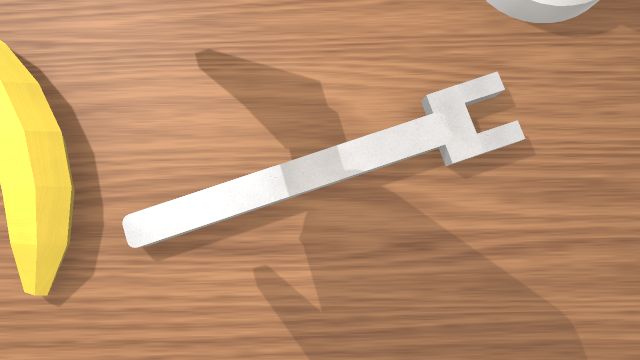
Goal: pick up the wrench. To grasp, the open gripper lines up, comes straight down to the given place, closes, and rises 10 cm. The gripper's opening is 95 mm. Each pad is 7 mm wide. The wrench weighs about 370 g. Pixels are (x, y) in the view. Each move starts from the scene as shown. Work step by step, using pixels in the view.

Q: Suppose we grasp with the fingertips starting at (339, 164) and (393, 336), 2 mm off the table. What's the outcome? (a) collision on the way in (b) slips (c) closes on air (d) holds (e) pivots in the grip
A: Way in: a finger hits the wrench at (332, 154).
Answer: a

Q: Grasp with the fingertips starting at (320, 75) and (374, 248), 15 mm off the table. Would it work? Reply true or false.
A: Way in: clear.
Between the pads: nothing. They close 4 mm short of it.
Answer: false

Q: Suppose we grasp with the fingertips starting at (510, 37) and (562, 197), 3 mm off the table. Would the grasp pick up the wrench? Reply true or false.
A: Way in: clear.
Between the pads: nothing. They close 11 mm to the side of it.
Answer: false
